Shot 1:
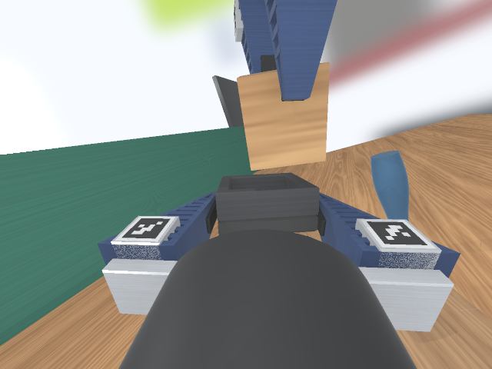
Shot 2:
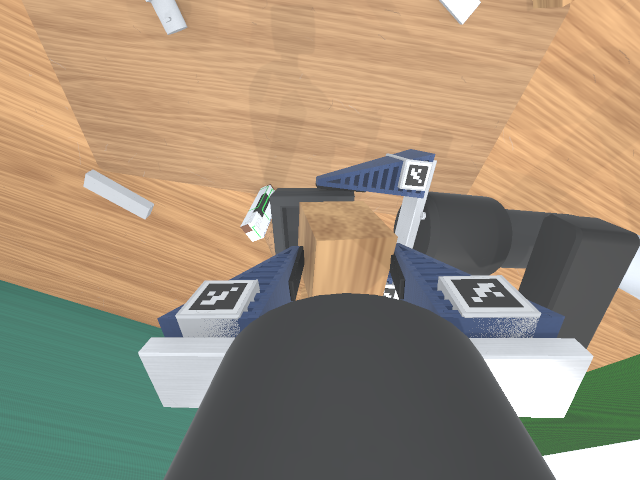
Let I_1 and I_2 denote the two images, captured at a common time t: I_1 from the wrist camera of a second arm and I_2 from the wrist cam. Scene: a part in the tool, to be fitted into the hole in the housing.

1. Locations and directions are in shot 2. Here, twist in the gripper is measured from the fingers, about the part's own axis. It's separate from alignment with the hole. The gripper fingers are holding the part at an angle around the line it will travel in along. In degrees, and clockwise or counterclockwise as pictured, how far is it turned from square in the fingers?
9 degrees, clockwise

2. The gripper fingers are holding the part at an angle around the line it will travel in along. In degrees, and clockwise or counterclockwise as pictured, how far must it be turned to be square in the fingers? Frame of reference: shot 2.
9 degrees, counterclockwise

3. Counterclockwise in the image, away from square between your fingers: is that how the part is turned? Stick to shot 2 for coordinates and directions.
No

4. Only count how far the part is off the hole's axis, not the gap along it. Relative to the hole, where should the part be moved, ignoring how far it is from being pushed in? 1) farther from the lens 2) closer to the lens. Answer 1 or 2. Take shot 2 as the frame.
1

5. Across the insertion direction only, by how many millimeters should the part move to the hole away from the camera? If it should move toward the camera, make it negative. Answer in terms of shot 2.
+12 mm

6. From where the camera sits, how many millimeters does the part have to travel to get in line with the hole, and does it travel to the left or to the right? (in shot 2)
9 mm, to the left

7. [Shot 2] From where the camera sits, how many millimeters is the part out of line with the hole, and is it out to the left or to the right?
9 mm, to the right

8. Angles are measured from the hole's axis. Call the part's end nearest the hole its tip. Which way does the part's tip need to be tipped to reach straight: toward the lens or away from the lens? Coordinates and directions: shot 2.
Away from the lens, by 4°.

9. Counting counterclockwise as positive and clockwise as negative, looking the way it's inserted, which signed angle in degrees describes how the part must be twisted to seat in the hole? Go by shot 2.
5°

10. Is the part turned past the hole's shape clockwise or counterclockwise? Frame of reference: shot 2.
clockwise

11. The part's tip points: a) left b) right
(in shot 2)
a

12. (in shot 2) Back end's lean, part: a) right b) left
a
